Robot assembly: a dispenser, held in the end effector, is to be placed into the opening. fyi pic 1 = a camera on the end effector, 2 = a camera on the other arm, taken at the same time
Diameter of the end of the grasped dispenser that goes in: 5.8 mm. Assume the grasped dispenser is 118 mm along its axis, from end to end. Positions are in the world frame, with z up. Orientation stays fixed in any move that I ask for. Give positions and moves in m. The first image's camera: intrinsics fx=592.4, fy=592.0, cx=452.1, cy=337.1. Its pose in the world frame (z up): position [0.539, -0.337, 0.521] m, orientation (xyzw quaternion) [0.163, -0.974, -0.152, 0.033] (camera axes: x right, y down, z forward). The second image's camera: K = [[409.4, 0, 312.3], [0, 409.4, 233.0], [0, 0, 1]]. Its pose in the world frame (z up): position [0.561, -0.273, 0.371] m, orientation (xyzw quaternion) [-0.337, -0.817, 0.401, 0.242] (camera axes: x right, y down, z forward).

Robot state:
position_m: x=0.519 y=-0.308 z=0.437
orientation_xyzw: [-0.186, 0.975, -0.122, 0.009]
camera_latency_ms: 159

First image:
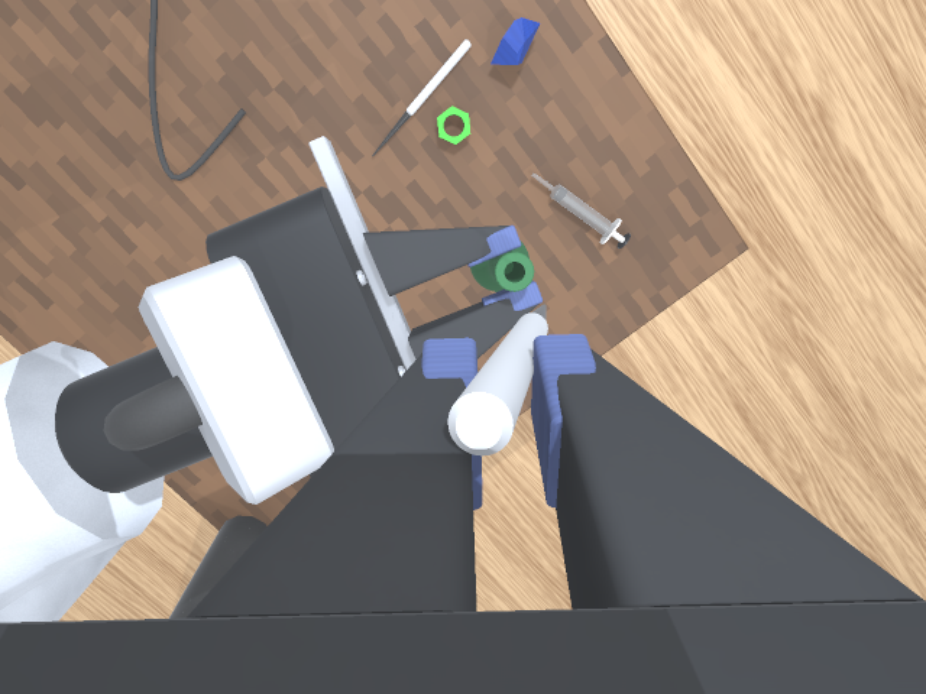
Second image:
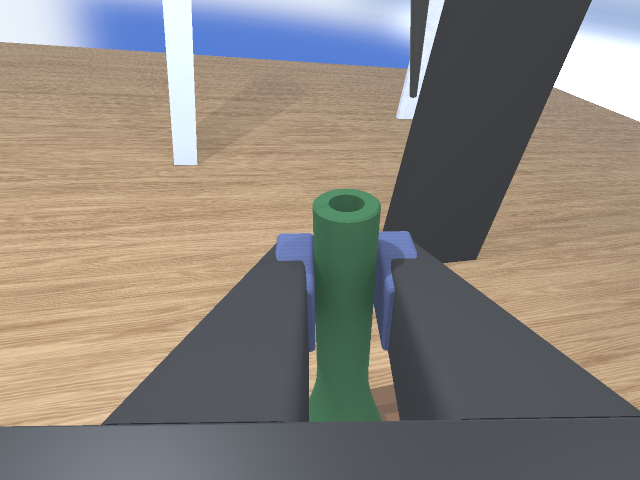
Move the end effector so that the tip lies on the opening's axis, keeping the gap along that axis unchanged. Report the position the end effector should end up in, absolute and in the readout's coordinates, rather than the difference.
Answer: x=0.529 y=-0.314 z=0.435
